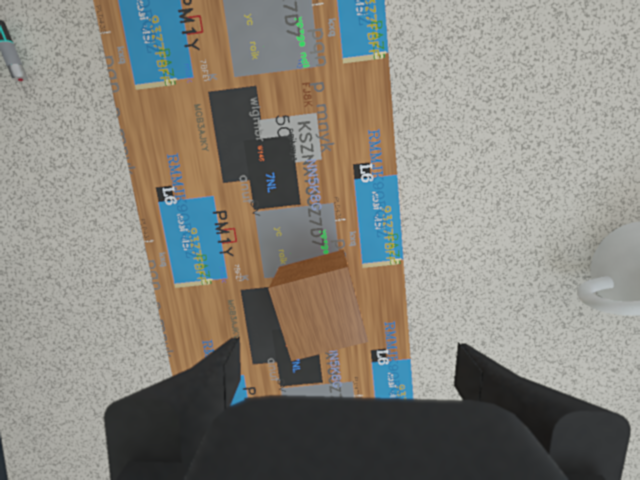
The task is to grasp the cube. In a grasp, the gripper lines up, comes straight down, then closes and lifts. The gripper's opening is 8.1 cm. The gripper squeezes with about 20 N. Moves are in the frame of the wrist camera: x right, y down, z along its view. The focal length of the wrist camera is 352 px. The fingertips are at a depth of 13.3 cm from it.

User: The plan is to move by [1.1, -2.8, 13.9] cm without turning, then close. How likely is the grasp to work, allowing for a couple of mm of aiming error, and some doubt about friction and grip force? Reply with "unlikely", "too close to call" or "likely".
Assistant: unlikely
